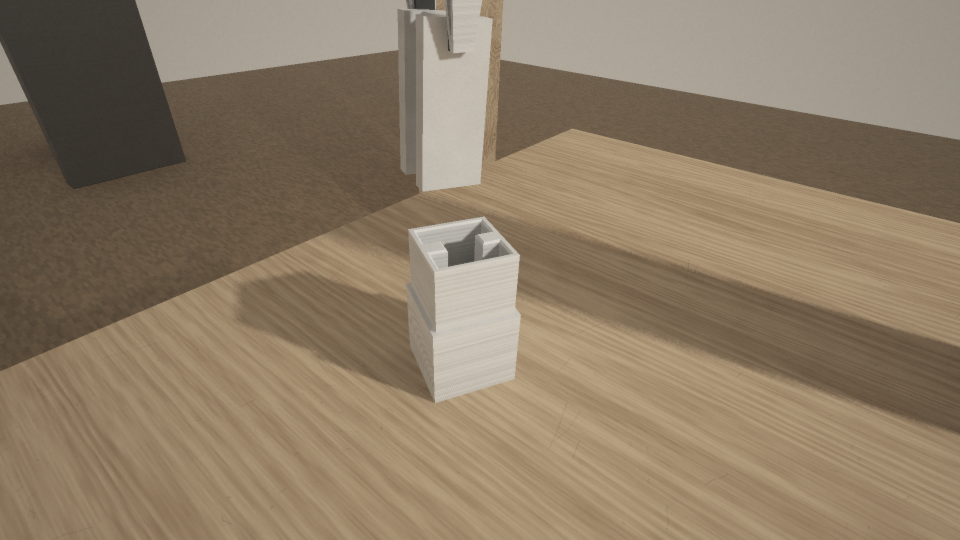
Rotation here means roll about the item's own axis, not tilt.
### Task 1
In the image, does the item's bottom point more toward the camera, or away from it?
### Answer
away
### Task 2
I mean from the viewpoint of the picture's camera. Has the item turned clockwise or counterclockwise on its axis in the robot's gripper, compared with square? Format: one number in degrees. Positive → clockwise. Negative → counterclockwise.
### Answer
2.2
